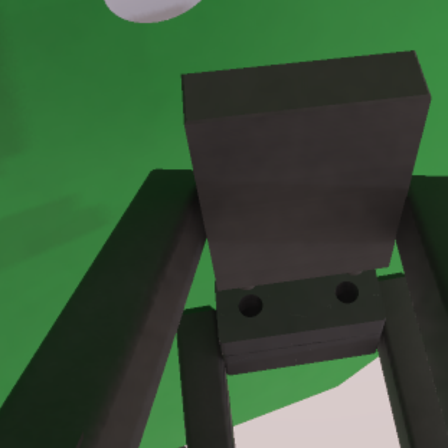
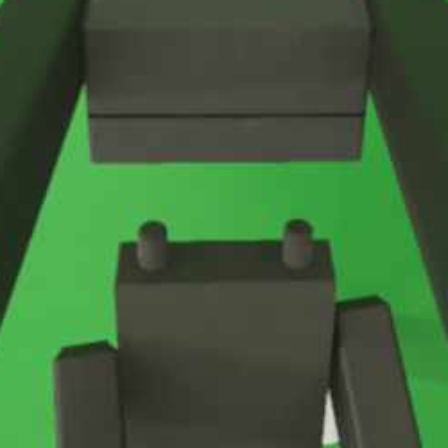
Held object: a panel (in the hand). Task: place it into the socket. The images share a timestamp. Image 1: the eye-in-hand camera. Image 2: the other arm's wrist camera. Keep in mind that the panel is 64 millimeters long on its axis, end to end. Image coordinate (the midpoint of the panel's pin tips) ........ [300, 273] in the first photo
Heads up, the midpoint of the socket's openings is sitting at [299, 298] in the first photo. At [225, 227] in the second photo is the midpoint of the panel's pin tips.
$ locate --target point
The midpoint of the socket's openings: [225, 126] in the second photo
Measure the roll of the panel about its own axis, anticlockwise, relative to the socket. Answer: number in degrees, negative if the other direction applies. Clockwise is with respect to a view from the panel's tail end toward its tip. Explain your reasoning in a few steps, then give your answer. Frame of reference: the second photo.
Across its tip, its midline runs from [137, 228] to [312, 226]
Matched to the socket, that would run from [137, 228] to [312, 226]
So it's rolled about 0°
So: 0

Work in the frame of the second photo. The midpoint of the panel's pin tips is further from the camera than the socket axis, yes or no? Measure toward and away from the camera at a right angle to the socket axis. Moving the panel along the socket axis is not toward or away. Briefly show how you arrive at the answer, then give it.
The second photo: tip at [225, 227], socket at [225, 126]
The first photo: tip at [300, 273], socket at [299, 298]
Let g be the gap along the axis, d the offset away from the second photo's camera, and s the offset to the right in the second photo
s ≈ 0.4 mm
In the second photo it looks 16.0 mm out along the axis: 0.78 g - 0.63 d = 16.0
In the first photo it looks 5.5 mm out along the axis: 0.41 g + 0.89 d - 0.19 s = 5.5
Solving: g = 18.6 mm, d = -2.3 mm
So: no

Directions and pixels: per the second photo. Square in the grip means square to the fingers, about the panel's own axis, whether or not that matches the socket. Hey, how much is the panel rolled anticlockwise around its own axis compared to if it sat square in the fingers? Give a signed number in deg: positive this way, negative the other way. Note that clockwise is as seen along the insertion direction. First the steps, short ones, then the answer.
Across its tip, its midline runs from [137, 228] to [312, 226]
Square in the fingers, that would run from [138, 240] to [309, 215]
So it's rolled about 10° anticlockwise
So: +10

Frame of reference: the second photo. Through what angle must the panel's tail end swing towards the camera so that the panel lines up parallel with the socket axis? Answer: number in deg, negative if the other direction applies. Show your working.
Tip at [225, 227]
50 mm back along its center line: [222, 430]
If it were straight, that would be at [221, 428]
The difference has a component of 1.8 px nearer to the camera
At about 5.18 px/mm, that's 1.8 / 5.18 = 0.3 mm
Its tail end leans asin(0.3 / 50) = 0° that way
So: 0
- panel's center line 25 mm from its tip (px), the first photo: [301, 216]
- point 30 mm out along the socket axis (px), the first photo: [300, 239]
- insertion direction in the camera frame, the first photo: [-0.02, 0.62, 0.79]
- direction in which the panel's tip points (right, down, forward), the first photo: [-0.02, 0.61, 0.79]
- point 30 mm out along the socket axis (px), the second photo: [222, 267]
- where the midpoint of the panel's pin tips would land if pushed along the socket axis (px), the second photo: [227, 136]
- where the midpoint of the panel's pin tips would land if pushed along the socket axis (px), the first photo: [299, 307]

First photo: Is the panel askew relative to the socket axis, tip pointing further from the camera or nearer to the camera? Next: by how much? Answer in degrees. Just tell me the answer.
0 deg
